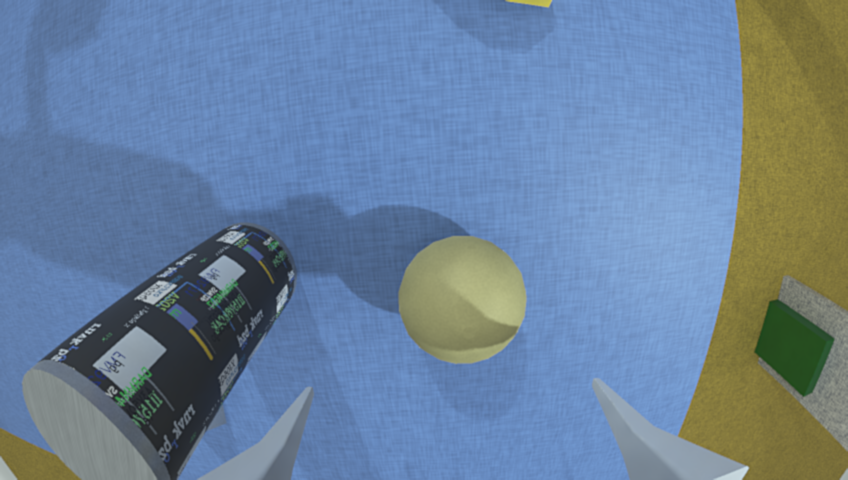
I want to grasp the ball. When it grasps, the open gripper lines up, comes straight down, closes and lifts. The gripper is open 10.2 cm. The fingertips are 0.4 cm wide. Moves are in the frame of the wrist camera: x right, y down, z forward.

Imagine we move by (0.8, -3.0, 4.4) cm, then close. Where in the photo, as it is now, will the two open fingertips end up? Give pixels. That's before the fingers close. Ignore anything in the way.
(353, 293) and (574, 288)

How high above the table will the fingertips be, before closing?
2.3 cm

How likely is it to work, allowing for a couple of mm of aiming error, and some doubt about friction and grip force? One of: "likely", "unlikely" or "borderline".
likely

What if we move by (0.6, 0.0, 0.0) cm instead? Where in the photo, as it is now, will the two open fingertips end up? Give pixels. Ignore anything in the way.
(330, 391) and (607, 380)

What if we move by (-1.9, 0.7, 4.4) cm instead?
(301, 367) and (517, 366)
